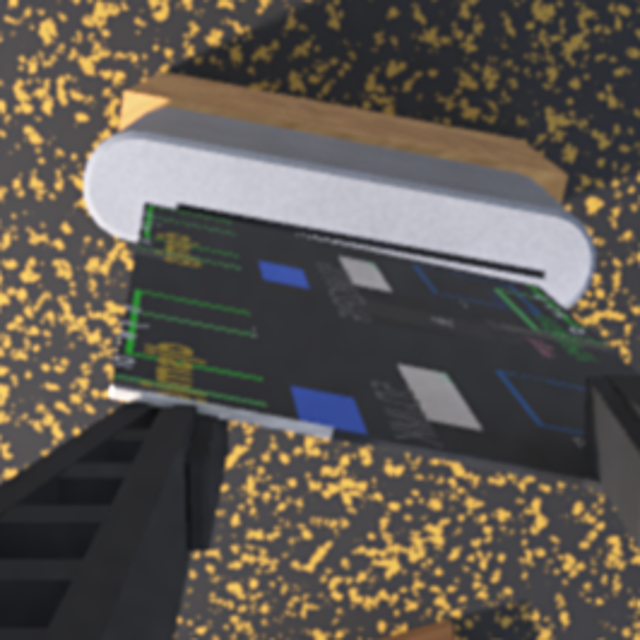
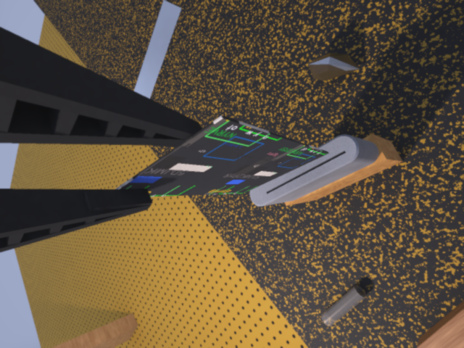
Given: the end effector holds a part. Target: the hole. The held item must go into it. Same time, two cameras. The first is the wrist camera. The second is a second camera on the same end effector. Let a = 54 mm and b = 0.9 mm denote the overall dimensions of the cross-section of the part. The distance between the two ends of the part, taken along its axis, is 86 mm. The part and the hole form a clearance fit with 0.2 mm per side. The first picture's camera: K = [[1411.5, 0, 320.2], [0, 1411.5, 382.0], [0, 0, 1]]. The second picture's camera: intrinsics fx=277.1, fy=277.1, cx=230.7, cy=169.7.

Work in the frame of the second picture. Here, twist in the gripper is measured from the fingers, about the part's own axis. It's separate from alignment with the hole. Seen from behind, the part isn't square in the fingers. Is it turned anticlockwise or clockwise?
clockwise
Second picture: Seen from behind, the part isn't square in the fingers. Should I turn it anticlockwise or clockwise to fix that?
anticlockwise
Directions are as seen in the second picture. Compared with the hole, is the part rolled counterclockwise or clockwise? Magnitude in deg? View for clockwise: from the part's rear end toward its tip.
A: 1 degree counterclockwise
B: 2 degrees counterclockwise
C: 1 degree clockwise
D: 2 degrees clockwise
D
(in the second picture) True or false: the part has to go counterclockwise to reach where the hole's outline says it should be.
True.
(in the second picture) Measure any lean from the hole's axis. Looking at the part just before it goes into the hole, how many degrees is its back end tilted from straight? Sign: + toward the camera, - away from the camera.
+5°
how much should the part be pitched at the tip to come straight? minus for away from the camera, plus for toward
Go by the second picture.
+5°
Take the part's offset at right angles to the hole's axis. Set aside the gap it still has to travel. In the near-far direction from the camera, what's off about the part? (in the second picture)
It's too far from the camera.
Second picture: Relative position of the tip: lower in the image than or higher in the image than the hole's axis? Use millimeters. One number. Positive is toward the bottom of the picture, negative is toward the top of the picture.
-0.2
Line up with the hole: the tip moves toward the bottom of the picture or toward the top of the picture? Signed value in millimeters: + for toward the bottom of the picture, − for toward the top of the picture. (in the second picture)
0.2
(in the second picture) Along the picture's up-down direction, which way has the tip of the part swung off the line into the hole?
Downward
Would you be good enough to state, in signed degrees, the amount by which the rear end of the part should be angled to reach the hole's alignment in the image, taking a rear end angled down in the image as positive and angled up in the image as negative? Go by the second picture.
+3°
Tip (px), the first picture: (345, 247)
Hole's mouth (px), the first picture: (361, 241)
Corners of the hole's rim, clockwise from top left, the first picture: (183, 203), (539, 269), (537, 278), (182, 212)
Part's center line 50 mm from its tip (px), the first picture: (399, 340)
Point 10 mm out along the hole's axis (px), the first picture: (364, 253)
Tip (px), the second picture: (282, 174)
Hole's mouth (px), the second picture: (302, 174)
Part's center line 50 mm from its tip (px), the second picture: (227, 169)
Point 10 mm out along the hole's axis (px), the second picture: (294, 174)
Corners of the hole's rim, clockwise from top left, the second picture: (267, 191), (342, 151), (344, 153), (268, 193)
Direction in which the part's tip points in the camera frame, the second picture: [0.58, 0.05, 0.81]
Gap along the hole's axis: 16.9 mm
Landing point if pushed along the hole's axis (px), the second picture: (296, 174)
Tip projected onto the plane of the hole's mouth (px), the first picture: (343, 226)
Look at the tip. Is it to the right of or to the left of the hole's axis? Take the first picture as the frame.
Left
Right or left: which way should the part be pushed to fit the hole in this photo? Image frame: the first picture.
It should be pushed to the right.
